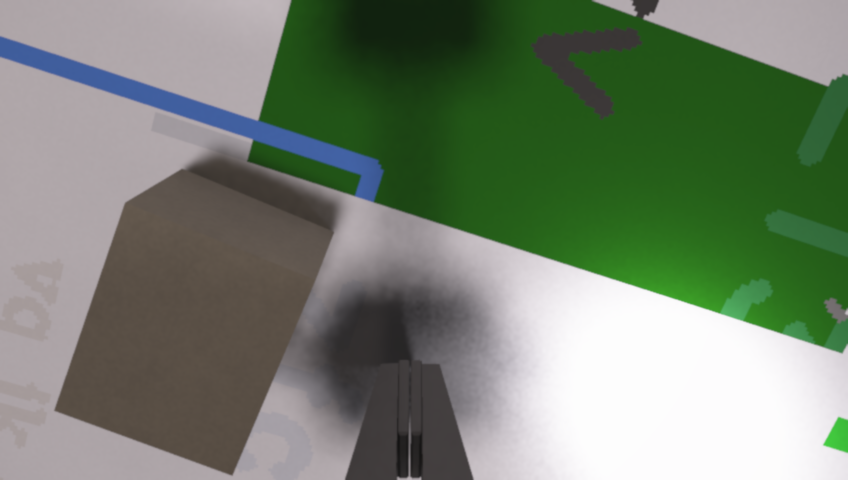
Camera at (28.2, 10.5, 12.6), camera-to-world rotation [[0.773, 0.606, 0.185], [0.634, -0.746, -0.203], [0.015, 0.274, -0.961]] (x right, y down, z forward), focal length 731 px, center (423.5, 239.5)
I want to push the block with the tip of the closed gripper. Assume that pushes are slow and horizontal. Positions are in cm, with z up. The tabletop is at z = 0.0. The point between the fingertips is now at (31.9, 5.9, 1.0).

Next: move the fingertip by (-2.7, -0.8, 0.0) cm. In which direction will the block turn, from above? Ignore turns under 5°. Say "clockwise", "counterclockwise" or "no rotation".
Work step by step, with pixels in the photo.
The push goes from (410, 383) to (259, 324).
In the photo, it goes mostly left.
The center of mass is at (205, 313). Projected to the push's height, it's at (210, 307).
The push's line passes through the center of mass.
Pushing left, through the center of mass, slides it with almost no turn.
Answer: no rotation
